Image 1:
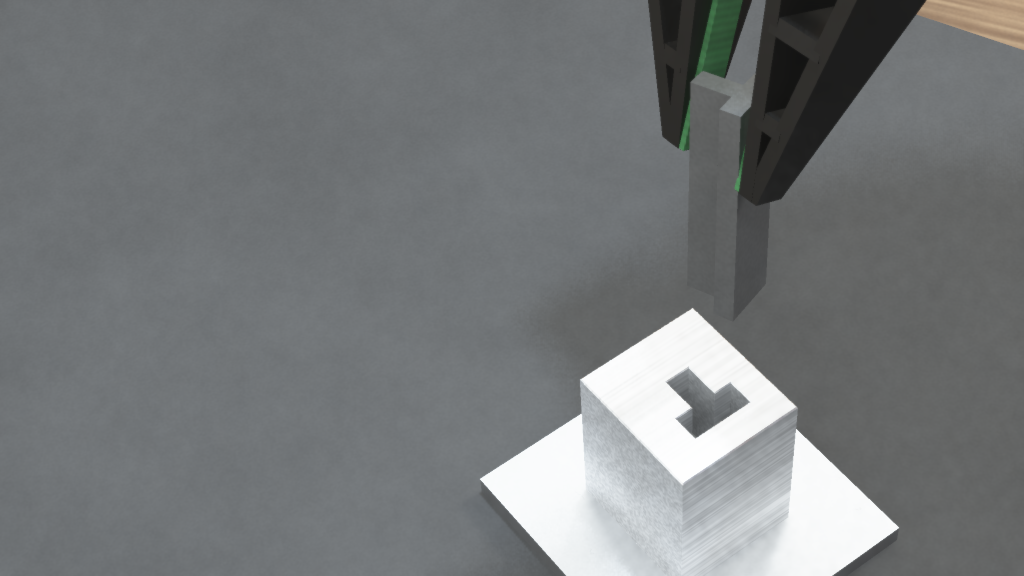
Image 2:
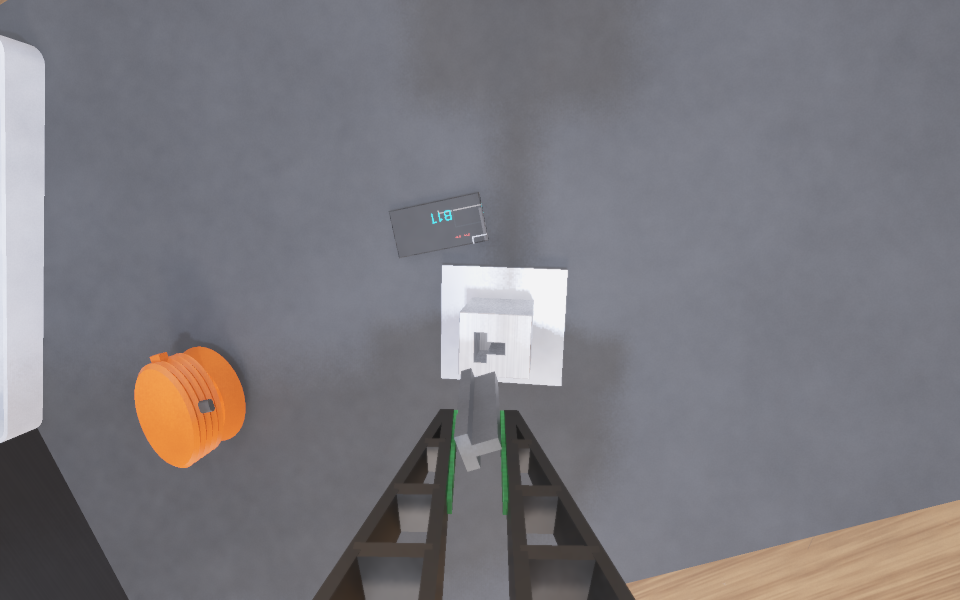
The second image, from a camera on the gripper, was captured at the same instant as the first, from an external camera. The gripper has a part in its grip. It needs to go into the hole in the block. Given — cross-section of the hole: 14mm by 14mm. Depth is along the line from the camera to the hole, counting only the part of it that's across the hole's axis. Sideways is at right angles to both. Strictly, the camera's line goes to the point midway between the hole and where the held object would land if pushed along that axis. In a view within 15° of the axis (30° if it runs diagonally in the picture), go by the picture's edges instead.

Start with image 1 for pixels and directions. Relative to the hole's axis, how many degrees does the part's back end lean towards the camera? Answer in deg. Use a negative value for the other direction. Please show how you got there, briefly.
If it were straight, the part would be seen about 39° from end-on
It's seen about 48° from end-on
Its back end leans 48 - 39 = 9° further from the camera, so its tip points nearer to the camera
Final answer: -9

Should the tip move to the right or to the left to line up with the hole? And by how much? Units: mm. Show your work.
Tip at (720, 291), hole at (700, 396)
Gap along the axis ≈ 29.3 mm
Pushed straight in, it lands at (717, 384)
Its miss has a component of 17.2 px to the right
Scale that way ≈ 5.08 px/mm
Offset = 17.2 / 5.08 = 3.4 mm
Final answer: Left, 3.4 mm

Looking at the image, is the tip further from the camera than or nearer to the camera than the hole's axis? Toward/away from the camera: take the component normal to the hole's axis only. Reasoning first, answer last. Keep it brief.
Image 1: tip at (720, 291), hole at (700, 396)
Image 2: tip at (481, 380), hole at (489, 348)
Let g be the gap along the axis, d the offset away from image 1's camera, and s the offset to the right in image 1
s ≈ 3.4 mm
In image 1 it looks 19.9 mm out along the axis: 0.59 g + 0.81 d - 0.01 s = 19.9
In image 2 it looks 1.8 mm across the axis (right is positive): 0.93 d - 0.36 s = 1.8
Solving: g = 29.3 mm, d = 3.3 mm
Final answer: Further

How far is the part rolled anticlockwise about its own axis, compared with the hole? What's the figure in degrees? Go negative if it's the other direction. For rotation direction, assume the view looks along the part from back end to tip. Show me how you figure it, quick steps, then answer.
Across its tip, its midline runs from (692, 279) to (749, 302)
Matched to the hole, that would run from (699, 274) to (742, 308)
So it's rolled about 20° anticlockwise
Final answer: 20
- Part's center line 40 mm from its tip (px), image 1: (726, 119)
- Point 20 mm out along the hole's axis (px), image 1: (701, 334)
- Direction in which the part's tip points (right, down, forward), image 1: [0.04, 0.75, 0.66]
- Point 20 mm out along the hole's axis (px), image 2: (483, 361)
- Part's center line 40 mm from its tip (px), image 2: (480, 436)
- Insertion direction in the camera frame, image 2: [0.13, -0.17, 0.98]
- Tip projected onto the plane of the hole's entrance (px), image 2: (489, 358)
